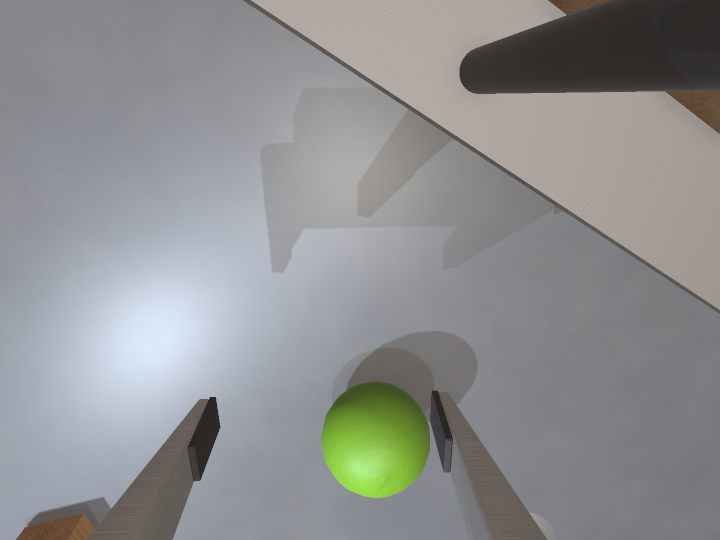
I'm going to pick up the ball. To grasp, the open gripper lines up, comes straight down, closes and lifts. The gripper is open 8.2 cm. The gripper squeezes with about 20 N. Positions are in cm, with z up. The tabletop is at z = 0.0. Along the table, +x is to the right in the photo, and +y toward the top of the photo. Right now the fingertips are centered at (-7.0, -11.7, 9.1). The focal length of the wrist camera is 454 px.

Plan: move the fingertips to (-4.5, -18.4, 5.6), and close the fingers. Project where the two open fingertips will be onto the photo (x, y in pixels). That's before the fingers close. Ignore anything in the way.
(299, 474) and (458, 468)

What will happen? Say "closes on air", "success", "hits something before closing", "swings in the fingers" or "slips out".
slips out
